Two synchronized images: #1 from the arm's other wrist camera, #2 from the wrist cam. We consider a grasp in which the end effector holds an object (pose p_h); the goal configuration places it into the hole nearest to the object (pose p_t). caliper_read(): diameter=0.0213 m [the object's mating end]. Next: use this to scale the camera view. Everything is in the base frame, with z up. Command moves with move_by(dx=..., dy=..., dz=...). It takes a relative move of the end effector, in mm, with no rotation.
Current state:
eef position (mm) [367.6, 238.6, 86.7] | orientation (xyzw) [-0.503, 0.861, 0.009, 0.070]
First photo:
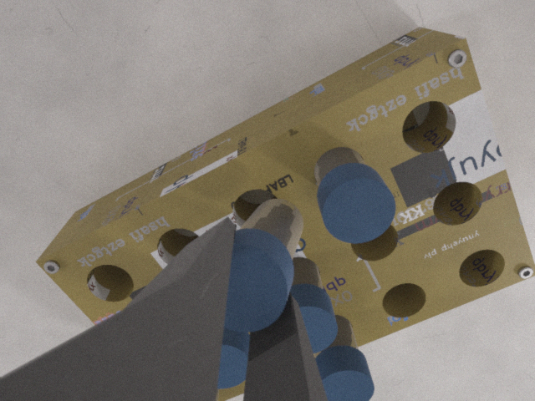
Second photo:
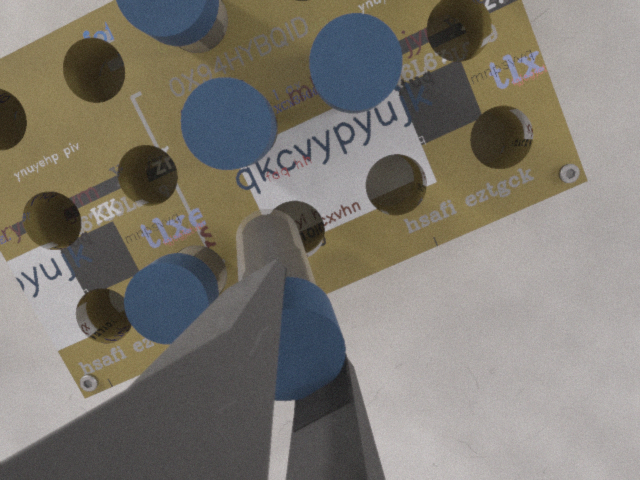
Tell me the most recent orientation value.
[-0.503, 0.861, 0.009, 0.070]
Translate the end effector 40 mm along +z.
move_by(dx=0.0, dy=0.0, dz=40.0)
